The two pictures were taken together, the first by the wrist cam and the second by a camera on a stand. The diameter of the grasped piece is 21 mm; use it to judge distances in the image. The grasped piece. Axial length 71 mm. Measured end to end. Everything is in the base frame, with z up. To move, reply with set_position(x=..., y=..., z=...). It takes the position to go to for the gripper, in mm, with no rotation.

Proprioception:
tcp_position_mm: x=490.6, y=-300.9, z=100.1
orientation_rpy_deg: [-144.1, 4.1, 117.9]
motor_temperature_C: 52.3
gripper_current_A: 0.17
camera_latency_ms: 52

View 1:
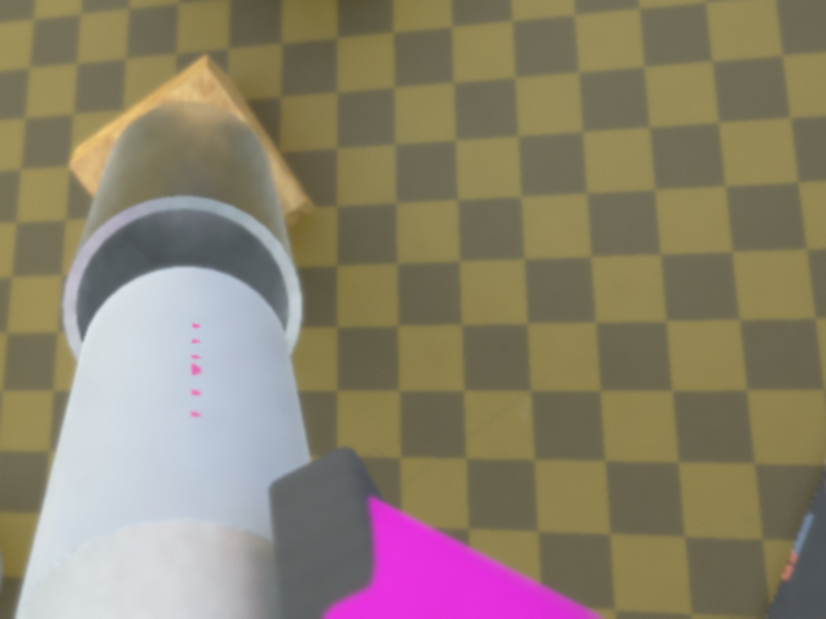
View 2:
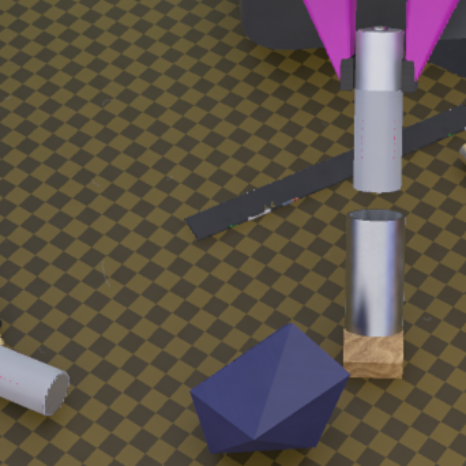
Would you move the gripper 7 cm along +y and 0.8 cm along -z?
set_position(x=490.6, y=-230.9, z=92.1)

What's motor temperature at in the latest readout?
52.3 C
